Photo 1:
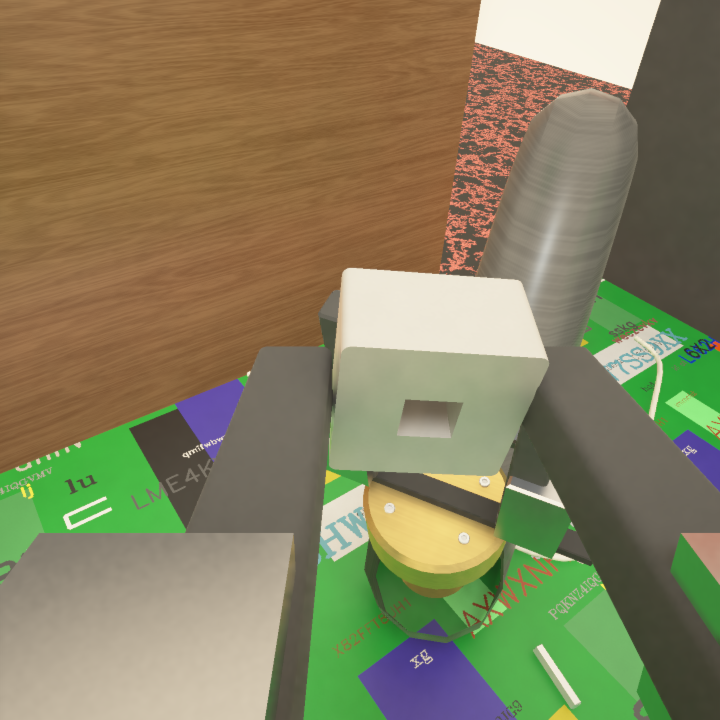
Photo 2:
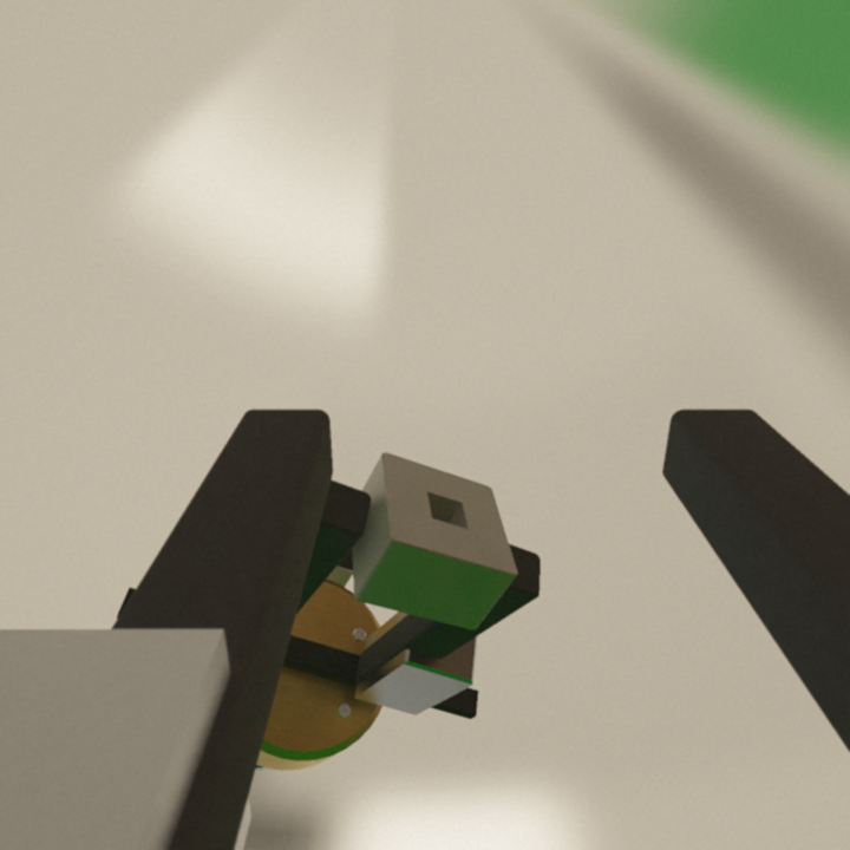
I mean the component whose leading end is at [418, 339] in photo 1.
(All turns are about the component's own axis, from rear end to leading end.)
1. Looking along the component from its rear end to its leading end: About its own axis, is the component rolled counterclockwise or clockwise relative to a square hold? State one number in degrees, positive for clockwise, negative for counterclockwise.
6
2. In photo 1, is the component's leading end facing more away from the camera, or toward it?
Away
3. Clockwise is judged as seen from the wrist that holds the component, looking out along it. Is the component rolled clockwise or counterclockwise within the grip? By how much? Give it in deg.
Clockwise, 6°
